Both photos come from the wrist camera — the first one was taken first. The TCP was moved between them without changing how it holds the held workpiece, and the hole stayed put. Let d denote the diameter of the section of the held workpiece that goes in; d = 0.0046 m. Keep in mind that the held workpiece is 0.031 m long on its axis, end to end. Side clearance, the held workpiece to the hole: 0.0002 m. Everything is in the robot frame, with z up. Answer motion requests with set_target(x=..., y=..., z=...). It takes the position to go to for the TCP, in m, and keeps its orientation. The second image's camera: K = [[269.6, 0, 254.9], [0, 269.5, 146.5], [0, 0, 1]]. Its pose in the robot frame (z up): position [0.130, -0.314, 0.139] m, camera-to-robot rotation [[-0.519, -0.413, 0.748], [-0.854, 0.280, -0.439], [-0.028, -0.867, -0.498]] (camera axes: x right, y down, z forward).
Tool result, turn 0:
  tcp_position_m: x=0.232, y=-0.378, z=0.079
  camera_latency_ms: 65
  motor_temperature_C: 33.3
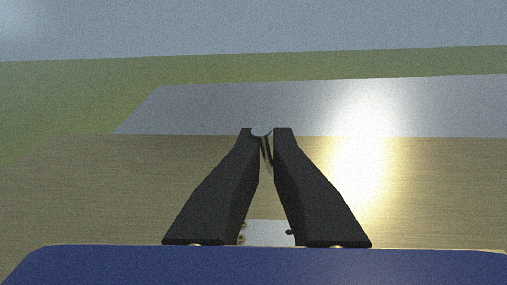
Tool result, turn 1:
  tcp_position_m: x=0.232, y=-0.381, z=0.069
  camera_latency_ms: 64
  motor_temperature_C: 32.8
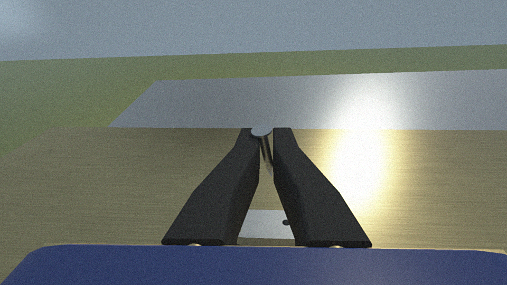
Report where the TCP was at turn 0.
x=0.232, y=-0.378, z=0.079
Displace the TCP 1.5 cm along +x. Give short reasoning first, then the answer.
Now at x=0.232, y=-0.381, z=0.069
Move by x=0.015, y=0.000, z=0.000
x: 0.232 + 0.015 = 0.247
y: -0.381 + 0.000 = -0.381
z: 0.069 + 0.000 = 0.069
Answer: set_target(x=0.247, y=-0.381, z=0.069)
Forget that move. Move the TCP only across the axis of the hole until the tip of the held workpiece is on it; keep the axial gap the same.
set_target(x=0.227, y=-0.389, z=0.069)
